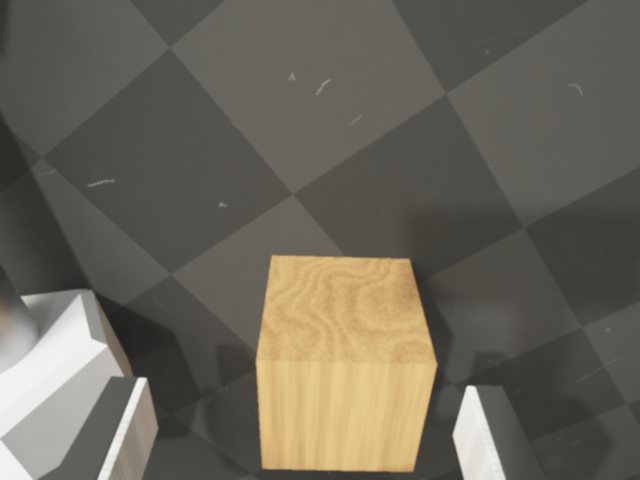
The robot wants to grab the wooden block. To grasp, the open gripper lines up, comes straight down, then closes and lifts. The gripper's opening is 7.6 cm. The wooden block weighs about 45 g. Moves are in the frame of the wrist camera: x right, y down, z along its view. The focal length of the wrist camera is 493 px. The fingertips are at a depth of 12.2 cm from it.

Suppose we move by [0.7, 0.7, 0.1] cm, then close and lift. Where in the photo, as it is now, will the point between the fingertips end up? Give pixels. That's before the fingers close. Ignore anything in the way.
[334, 432]

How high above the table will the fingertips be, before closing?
4.6 cm

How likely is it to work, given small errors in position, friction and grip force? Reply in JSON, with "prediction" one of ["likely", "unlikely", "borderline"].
{"prediction": "unlikely"}

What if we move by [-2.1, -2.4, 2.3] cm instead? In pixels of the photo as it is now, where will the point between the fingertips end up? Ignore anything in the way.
[238, 299]

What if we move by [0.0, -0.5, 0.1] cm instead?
[307, 383]

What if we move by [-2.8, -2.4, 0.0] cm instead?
[193, 309]
